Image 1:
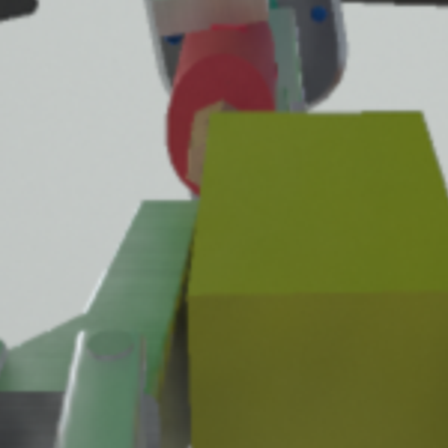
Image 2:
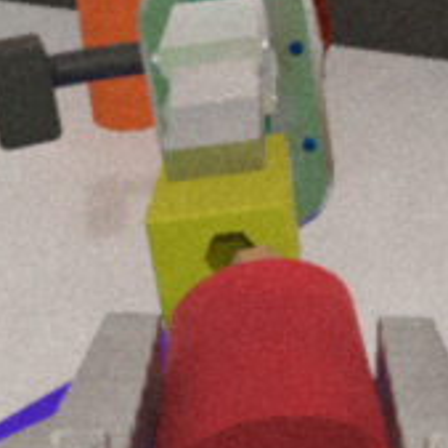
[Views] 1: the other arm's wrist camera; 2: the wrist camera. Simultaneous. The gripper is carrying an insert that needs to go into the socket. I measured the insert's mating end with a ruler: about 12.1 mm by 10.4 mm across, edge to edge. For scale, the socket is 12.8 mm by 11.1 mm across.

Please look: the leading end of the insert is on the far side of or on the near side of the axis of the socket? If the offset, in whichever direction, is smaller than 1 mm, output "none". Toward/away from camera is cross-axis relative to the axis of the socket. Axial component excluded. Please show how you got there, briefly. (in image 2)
Image 2: tip at (258, 272), socket at (231, 255)
Image 1: tip at (216, 166), socket at (284, 219)
Let g be the gap along the axis, d the offset away from image 2's camera, and s the offset to the right in image 2
s ≈ 5.5 mm
In image 2 it looks 2.5 mm out along the axis: 0.41 g + 0.91 d - 0.03 s = 2.5
In image 1 it looks -12.2 mm across the axis (right is positive): 0.98 d + 0.19 s = -12.2
Solving: g = 36.5 mm, d = -13.5 mm
Answer: Near side

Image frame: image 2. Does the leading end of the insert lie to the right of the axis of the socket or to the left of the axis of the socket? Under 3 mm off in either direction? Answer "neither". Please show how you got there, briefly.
Tip at (258, 272), socket at (231, 255)
Gap along the axis ≈ 36.6 mm
Pushed straight in, it lands at (261, 200)
Its miss has a component of 25.2 px right
Scale that way ≈ 4.56 px/mm
Offset = 25.2 / 4.56 = 5.5 mm
Answer: Right

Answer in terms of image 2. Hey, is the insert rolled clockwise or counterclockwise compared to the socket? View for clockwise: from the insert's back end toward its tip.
Counterclockwise

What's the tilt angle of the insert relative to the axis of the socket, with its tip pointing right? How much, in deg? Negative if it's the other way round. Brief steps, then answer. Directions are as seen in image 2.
Tip at (258, 272)
50 mm back along its center line: (267, 425)
If it were straight, that would be at (251, 427)
The difference has a component of 15.7 px right
At about 7.23 px/mm, that's 15.7 / 7.23 = 2.2 mm
Its back end leans asin(2.2 / 50) = 3° that way, so its tip points left
Answer: -3
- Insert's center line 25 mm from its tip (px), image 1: (221, 118)
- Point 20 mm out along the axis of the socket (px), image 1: (283, 163)
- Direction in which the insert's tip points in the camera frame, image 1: [0.05, 0.25, -0.97]
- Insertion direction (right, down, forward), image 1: [0.05, 0.30, -0.95]
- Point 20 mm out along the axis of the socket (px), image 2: (227, 296)
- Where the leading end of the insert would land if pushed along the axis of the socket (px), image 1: (206, 269)
